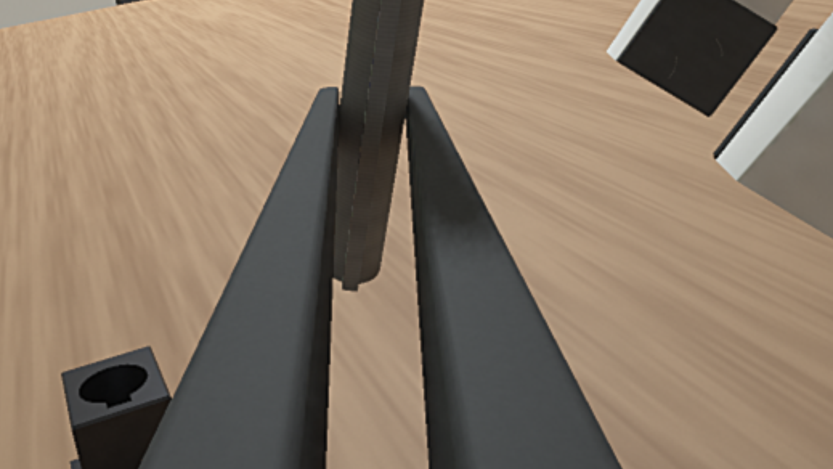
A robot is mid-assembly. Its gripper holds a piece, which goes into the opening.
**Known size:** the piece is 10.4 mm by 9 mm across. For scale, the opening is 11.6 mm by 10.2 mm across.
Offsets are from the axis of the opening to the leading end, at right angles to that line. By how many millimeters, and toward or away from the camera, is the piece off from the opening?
4 mm away from the camera.

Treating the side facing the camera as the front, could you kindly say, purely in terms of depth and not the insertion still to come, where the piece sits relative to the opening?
Behind it

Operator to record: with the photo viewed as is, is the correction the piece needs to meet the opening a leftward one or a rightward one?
Leftward

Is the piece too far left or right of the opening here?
right

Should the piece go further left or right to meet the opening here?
left

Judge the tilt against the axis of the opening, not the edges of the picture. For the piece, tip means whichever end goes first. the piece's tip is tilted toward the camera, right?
no

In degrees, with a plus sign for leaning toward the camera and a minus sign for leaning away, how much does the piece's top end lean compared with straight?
+20.3°

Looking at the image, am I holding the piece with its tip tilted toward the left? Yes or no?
Yes

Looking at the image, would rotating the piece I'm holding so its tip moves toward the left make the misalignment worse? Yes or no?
Yes

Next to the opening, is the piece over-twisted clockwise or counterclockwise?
clockwise
